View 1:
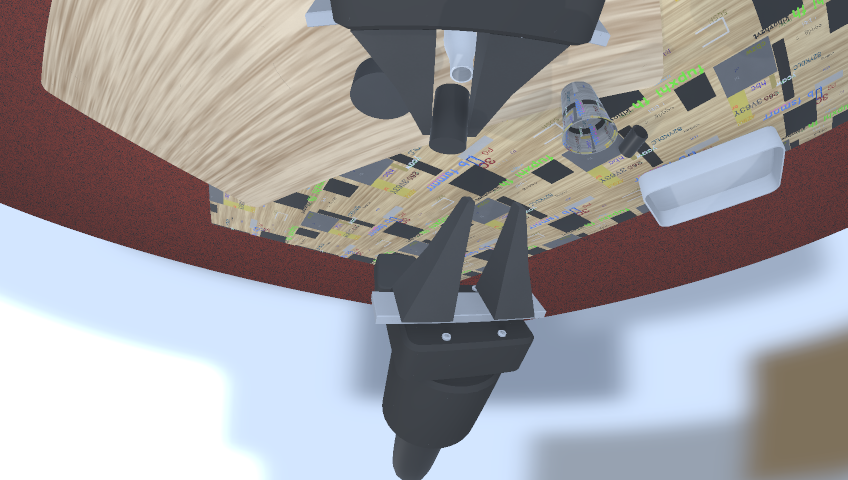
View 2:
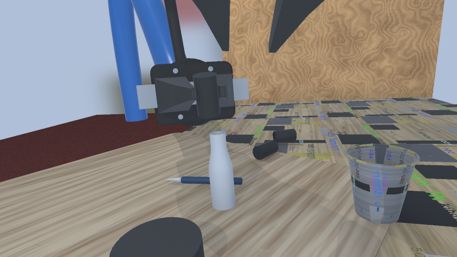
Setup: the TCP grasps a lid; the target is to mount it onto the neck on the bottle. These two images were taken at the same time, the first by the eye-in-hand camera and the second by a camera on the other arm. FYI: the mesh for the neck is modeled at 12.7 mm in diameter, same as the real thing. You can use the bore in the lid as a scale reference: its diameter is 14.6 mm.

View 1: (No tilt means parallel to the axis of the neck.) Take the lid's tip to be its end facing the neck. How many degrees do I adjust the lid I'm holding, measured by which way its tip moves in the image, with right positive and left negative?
-4°

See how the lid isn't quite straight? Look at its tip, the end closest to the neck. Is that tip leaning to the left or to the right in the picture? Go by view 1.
Right

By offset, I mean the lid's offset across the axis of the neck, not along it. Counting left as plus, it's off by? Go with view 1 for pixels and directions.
4.9 mm

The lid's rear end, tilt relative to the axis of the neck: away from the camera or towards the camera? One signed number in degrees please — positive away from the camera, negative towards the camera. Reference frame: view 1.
11

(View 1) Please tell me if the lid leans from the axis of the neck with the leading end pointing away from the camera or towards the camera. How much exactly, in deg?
Towards, 11°
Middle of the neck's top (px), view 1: (461,74)
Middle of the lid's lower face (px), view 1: (452,93)
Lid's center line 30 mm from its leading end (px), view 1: (447,145)
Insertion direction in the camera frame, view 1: [0.05, -0.92, 0.38]
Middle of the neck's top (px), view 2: (217,132)
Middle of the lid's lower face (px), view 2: (209,114)
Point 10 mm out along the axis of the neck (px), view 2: (216,120)
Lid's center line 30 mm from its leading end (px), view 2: (204,75)
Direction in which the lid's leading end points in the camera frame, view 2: [0.08, 0.89, 0.44]
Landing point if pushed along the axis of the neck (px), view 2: (211,133)
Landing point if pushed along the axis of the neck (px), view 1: (452,73)
